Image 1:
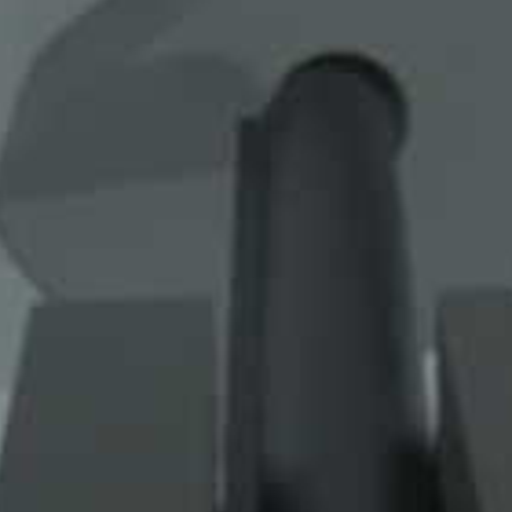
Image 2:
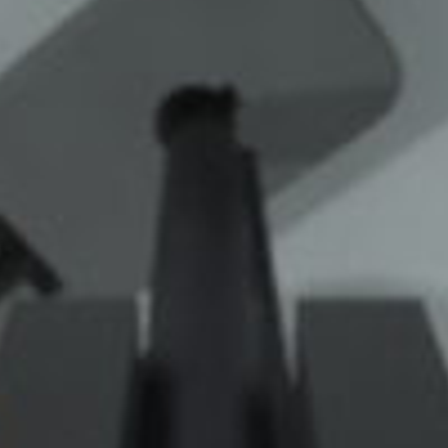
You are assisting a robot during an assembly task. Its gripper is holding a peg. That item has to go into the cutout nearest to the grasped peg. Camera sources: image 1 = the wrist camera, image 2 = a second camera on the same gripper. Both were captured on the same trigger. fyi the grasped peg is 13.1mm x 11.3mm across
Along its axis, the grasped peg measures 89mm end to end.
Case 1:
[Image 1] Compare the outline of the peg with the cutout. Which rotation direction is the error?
Clockwise
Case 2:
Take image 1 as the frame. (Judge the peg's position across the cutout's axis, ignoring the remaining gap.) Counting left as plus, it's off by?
1.3 mm
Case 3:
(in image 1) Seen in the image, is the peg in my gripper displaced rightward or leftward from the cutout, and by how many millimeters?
Leftward, 1.3 mm
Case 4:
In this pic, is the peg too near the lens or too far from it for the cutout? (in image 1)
Too near
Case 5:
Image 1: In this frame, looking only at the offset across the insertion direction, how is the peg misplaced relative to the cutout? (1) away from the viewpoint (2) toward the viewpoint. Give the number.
2
